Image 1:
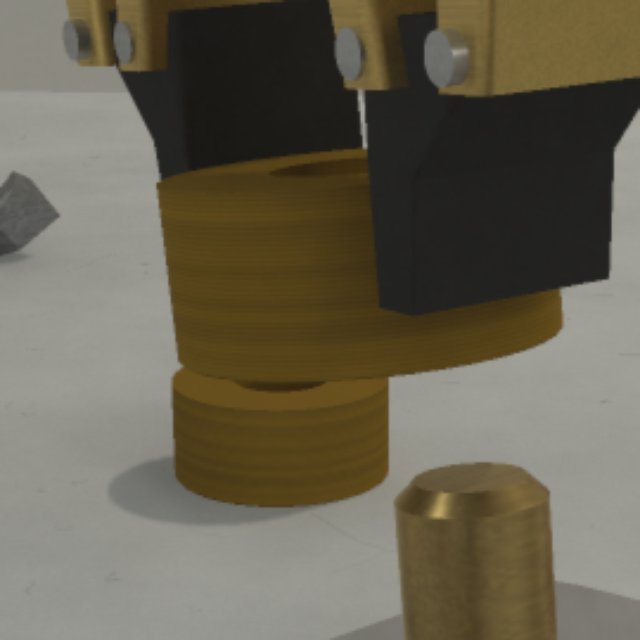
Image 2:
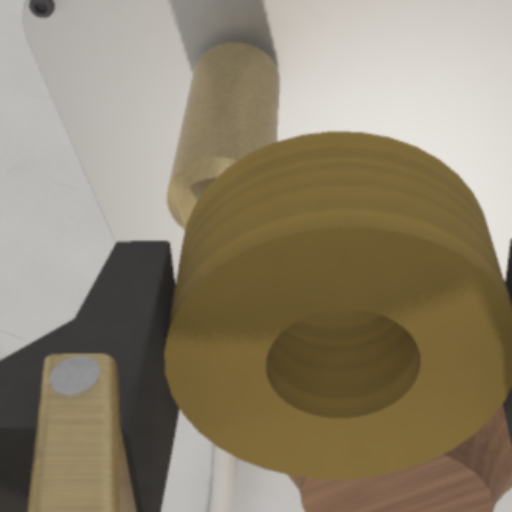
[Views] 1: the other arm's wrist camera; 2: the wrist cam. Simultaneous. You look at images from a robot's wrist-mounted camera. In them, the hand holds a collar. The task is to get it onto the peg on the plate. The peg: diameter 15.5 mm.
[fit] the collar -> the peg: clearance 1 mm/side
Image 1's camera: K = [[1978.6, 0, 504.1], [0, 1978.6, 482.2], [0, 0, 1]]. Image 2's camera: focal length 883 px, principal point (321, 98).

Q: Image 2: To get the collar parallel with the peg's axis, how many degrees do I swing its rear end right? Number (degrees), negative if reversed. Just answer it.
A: -1

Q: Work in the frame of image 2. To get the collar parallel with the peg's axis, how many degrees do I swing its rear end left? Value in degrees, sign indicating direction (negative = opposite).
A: 1

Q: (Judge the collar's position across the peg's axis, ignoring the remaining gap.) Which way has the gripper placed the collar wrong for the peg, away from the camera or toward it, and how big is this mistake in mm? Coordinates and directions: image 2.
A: Toward the camera, 2 mm.

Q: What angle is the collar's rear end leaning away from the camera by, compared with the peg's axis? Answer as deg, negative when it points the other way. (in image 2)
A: -1

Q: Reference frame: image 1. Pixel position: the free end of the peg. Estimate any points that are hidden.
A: (470, 477)

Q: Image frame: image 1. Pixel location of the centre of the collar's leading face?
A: (371, 341)

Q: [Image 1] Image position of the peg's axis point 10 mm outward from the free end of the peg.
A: (464, 378)

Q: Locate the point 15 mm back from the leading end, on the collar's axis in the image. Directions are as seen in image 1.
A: (357, 196)

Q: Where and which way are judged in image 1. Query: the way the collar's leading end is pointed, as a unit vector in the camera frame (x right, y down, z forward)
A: [0.08, 0.96, 0.25]

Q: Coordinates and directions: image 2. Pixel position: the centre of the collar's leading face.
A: (336, 258)

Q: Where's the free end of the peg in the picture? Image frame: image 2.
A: (219, 210)

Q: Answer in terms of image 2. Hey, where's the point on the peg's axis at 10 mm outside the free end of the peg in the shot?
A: (213, 257)

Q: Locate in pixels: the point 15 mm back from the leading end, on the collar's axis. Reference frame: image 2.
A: (341, 345)

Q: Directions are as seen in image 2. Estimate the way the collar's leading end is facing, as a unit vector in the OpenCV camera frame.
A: [-0.03, -0.51, 0.86]

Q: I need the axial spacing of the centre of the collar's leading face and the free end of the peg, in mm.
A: 12 mm

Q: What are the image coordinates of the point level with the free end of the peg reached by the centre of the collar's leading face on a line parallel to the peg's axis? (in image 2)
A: (333, 202)

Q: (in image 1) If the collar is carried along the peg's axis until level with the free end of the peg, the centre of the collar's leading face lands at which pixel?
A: (380, 450)

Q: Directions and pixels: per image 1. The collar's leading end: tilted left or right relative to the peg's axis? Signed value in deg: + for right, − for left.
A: 1
